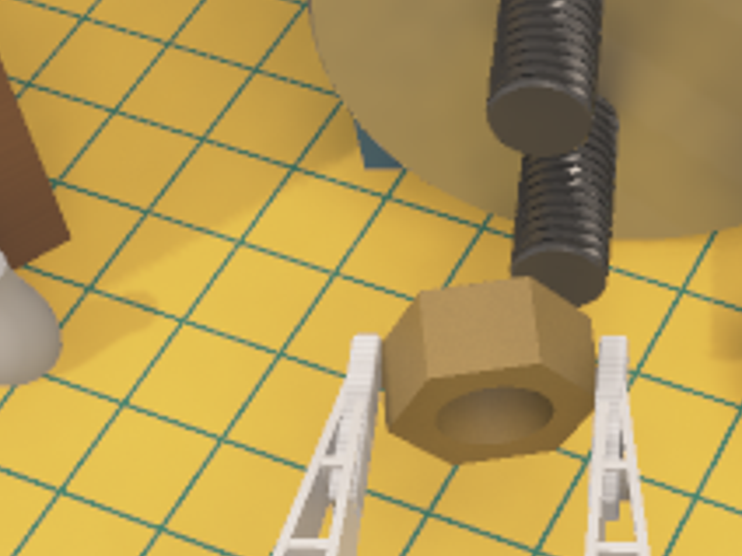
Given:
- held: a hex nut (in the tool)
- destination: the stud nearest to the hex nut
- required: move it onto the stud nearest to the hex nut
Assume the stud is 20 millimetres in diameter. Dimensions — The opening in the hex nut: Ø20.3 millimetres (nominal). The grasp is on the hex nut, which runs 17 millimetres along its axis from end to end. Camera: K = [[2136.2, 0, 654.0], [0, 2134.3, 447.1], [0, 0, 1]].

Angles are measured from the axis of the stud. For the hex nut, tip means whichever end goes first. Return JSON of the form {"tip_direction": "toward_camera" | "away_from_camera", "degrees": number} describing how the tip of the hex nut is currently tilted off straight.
{"tip_direction": "toward_camera", "degrees": 7}
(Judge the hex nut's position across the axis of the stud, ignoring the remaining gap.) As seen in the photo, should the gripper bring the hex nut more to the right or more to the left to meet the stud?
It should bring it more to the right.
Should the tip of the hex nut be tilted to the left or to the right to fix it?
The tip should be tilted to the right.
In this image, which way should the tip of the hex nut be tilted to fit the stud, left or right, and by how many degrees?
Right, 11 degrees
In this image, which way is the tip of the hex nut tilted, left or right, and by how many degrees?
Left, 11 degrees
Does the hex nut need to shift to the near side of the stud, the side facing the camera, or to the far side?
near
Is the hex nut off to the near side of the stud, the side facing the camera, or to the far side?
far
